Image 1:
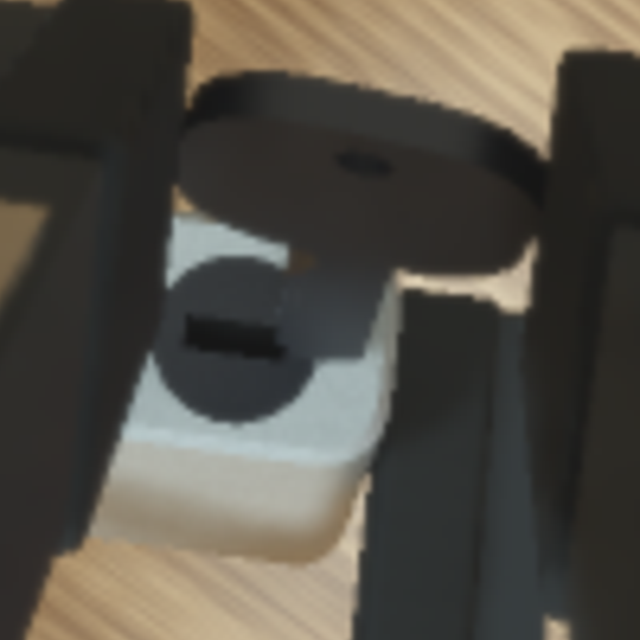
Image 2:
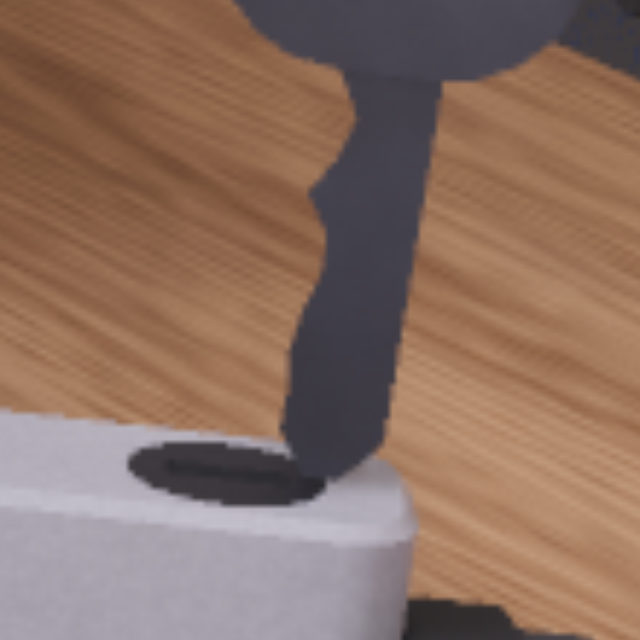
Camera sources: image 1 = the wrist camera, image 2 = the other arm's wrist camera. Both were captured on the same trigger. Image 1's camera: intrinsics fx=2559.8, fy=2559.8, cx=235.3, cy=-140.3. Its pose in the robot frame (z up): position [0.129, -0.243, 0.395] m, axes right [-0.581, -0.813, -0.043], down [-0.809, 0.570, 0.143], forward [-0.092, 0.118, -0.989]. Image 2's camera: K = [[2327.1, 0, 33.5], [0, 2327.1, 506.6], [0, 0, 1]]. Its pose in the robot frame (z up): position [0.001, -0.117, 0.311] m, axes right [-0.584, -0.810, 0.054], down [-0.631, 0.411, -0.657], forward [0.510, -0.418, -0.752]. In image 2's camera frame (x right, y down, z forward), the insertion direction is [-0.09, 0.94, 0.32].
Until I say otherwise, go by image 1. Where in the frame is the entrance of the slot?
[235, 338]
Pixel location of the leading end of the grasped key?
[313, 346]
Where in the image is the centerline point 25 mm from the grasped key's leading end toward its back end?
[339, 249]
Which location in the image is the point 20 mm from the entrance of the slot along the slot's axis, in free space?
[237, 287]
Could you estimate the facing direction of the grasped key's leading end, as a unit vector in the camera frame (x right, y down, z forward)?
[-0.05, 0.45, 0.89]
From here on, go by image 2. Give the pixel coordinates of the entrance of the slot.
[226, 473]
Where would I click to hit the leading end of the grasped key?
[319, 475]
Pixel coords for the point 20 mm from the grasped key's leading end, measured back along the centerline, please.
[365, 187]
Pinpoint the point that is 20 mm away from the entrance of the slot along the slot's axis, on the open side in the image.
[261, 189]
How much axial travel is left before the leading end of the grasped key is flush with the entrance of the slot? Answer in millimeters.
0.6 mm
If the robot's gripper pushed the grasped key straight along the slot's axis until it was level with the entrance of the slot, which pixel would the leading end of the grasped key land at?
[318, 483]
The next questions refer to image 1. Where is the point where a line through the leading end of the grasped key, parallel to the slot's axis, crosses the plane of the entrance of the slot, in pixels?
[313, 347]
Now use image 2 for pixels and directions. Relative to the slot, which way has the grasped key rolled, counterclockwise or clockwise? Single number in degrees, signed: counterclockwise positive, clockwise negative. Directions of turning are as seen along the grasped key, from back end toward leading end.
-4.9
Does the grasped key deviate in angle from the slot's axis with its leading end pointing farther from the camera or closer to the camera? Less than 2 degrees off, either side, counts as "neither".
Closer
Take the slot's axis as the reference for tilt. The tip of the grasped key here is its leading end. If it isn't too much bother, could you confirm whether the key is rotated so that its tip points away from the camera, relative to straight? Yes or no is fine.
No
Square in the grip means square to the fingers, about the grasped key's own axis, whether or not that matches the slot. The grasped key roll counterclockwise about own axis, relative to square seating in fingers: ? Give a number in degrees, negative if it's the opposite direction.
-4.7
